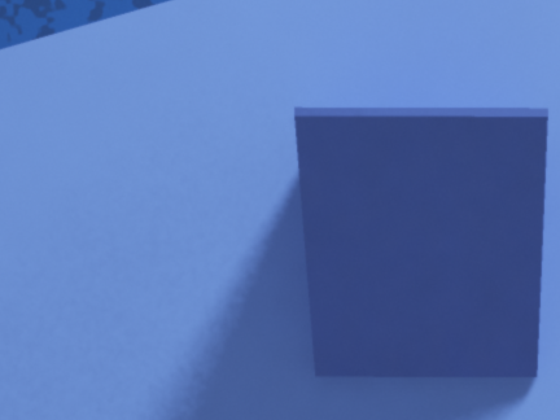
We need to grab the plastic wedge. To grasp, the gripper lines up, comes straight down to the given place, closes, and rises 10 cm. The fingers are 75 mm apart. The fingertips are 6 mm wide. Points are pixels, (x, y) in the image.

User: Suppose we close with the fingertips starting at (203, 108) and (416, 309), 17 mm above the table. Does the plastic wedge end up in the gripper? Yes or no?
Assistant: No
